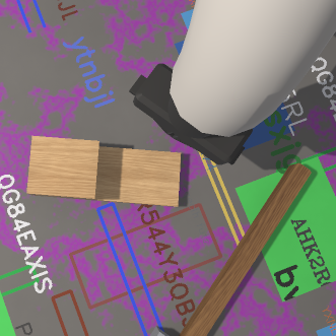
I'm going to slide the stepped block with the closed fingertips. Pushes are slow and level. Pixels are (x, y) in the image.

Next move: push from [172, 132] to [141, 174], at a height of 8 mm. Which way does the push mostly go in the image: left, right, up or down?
down

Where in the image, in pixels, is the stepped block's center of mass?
[86, 171]

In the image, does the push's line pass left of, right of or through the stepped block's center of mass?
Right of it

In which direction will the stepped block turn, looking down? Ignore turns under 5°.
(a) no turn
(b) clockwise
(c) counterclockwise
b
